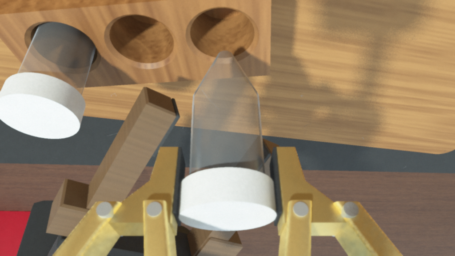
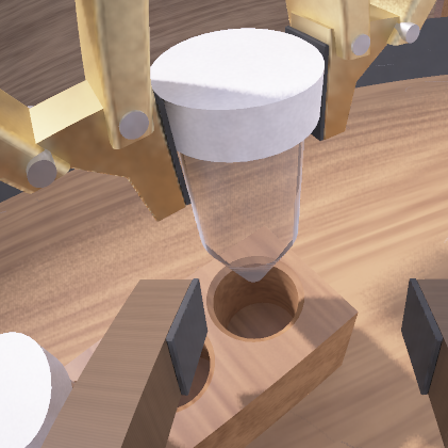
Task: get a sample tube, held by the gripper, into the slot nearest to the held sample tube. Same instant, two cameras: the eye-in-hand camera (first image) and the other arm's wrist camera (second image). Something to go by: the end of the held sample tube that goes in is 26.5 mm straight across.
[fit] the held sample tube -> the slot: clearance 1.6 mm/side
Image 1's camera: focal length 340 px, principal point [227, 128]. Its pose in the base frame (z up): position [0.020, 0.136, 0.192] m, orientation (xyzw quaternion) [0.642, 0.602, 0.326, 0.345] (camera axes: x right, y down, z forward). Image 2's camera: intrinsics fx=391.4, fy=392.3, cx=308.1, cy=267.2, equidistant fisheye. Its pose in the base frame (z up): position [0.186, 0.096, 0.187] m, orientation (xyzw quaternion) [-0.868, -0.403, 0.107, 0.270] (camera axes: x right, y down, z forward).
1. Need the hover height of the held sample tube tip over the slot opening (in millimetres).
12.3
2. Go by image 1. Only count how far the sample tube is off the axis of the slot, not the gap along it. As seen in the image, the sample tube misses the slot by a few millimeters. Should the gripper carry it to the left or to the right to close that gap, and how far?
To the left, 1.3 mm
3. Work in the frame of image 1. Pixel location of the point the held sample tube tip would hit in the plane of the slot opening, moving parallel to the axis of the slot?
[225, 36]
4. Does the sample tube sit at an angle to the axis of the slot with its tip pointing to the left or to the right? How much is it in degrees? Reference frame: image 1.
1° left
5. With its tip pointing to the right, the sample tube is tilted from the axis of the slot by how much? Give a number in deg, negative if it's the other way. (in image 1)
-1
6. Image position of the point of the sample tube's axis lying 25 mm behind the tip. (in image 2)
[248, 222]
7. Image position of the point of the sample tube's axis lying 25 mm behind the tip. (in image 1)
[225, 102]
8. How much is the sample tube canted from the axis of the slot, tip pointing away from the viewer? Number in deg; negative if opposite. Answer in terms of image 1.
-2
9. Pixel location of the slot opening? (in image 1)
[222, 37]
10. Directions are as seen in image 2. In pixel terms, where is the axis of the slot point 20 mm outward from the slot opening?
[249, 262]
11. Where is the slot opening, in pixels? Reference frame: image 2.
[254, 296]
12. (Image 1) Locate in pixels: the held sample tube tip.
[225, 56]
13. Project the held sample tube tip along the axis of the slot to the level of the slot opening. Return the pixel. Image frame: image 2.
[256, 292]
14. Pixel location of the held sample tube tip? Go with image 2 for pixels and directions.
[253, 272]
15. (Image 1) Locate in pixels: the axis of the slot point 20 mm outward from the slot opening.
[222, 70]
